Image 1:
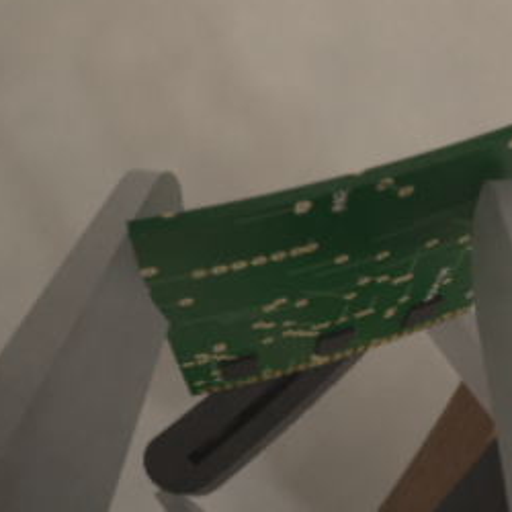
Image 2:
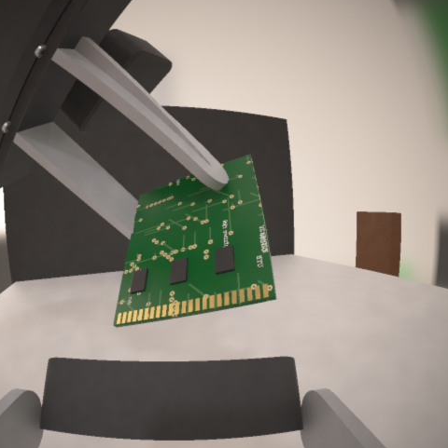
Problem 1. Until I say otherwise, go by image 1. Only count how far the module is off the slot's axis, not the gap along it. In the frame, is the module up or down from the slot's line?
It's up from the line in the frame.
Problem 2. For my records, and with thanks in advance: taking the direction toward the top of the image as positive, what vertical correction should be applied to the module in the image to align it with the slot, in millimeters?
-1.5 mm
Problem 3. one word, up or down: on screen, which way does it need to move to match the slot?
down
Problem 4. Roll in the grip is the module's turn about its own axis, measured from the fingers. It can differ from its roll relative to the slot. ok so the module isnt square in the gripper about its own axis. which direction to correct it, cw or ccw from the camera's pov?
cw
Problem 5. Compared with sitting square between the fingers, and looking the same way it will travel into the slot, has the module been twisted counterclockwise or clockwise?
counterclockwise
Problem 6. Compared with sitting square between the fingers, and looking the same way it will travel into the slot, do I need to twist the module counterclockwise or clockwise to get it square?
clockwise
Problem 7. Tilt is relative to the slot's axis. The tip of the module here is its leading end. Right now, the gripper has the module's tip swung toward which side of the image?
Left
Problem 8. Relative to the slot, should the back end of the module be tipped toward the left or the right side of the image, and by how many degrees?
Toward the left side, 2.2 degrees
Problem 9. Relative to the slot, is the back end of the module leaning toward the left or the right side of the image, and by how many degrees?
Toward the right side, 2.2 degrees
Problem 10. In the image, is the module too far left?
No
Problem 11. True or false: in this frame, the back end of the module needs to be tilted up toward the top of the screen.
False
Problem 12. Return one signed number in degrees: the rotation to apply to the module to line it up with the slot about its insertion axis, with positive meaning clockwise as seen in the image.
-27.3
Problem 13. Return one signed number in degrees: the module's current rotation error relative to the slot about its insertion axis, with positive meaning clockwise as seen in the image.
27.3
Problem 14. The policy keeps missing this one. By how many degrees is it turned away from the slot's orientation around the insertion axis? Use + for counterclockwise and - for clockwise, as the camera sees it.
-27.3°
